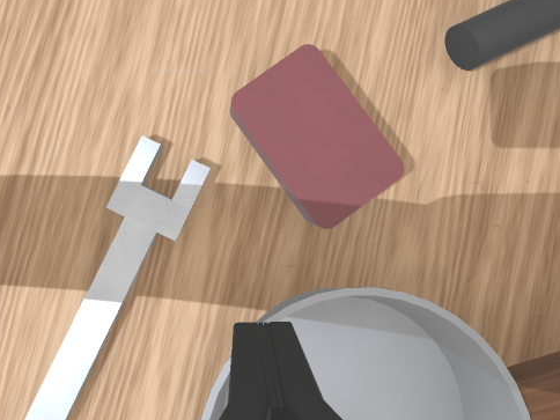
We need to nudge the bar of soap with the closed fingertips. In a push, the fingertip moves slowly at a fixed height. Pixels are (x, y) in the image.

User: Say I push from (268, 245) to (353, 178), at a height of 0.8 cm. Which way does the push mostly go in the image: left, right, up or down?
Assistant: right

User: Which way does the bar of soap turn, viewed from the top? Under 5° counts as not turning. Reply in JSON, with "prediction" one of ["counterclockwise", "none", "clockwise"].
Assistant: {"prediction": "counterclockwise"}
